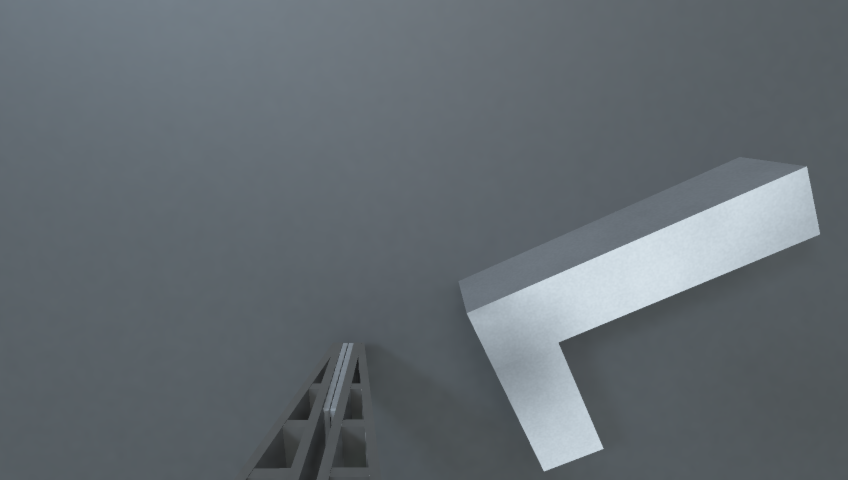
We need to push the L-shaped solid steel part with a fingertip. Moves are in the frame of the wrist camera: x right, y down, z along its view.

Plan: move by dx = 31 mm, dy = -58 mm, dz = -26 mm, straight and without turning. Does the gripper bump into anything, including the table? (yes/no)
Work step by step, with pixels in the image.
Path of the gripper's tip: (349, 358) to (450, 160)
Height above the table: 5 mm to 13 mm
Nothing is in the way.
Answer: no

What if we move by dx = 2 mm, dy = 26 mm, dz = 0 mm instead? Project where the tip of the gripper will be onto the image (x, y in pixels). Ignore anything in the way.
(354, 439)
